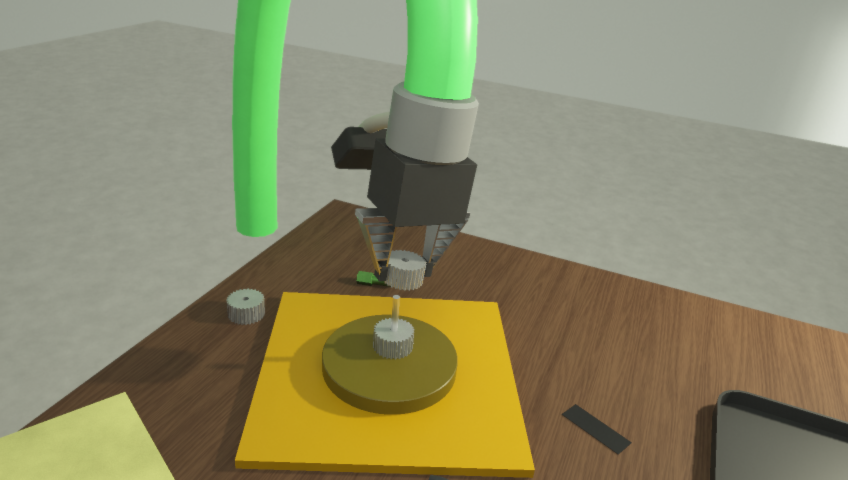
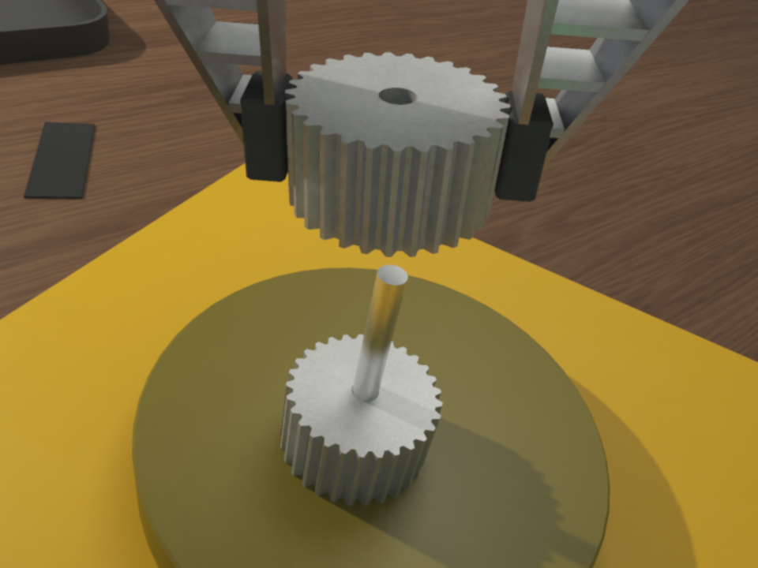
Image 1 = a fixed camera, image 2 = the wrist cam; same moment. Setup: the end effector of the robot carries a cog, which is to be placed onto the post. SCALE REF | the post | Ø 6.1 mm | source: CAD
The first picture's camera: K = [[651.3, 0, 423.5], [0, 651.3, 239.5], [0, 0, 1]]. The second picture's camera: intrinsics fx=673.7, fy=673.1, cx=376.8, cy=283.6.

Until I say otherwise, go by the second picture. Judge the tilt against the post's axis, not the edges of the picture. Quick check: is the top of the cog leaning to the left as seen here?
Yes.

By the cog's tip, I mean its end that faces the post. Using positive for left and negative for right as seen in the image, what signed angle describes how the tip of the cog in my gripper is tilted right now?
-6°

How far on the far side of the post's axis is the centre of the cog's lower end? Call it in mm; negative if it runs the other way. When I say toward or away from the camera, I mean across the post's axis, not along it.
0
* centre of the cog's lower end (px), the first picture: [401, 279]
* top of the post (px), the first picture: [396, 296]
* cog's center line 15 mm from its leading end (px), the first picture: [404, 264]
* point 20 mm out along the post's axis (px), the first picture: [397, 277]
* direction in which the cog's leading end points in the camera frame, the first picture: [-0.17, 0.89, 0.43]
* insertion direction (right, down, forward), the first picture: [-0.08, 0.87, 0.48]
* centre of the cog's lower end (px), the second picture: [390, 195]
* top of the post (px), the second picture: [392, 274]
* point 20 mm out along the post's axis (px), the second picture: [412, 189]
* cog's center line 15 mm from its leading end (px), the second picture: [396, 118]
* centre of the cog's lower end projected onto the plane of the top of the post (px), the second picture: [374, 269]
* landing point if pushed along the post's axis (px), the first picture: [400, 296]

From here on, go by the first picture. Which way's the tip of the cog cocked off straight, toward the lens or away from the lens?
Toward
